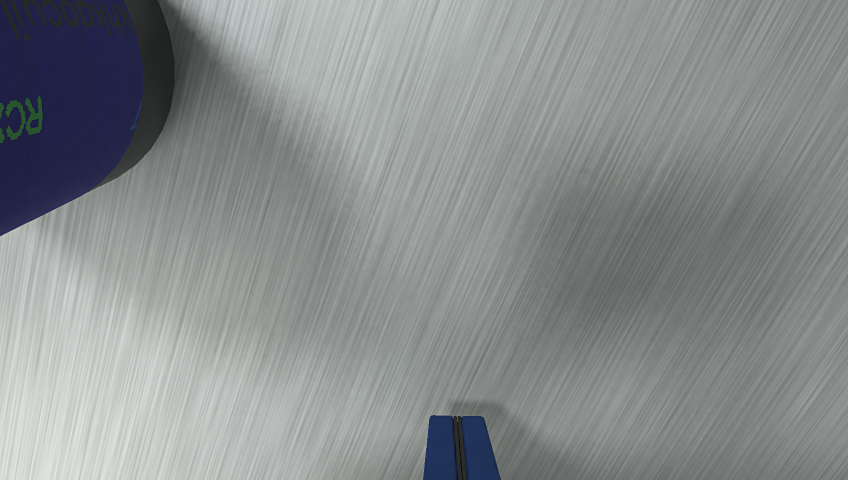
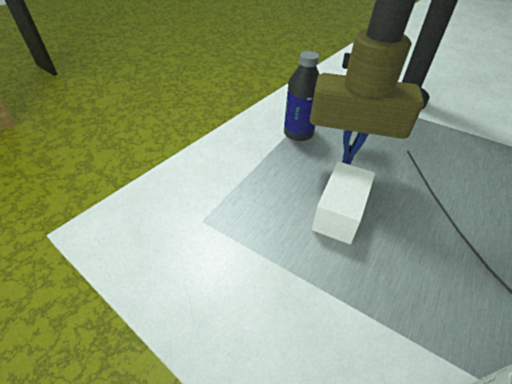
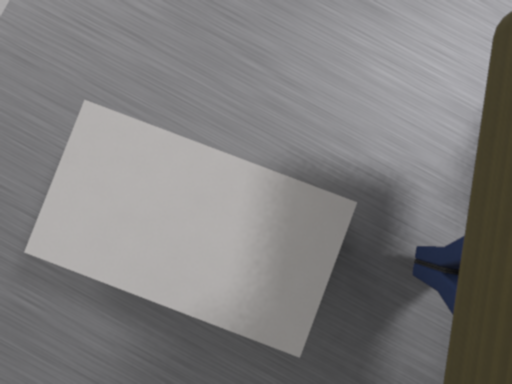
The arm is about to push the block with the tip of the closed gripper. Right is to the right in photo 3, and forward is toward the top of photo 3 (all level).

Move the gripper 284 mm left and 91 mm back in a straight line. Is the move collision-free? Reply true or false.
false
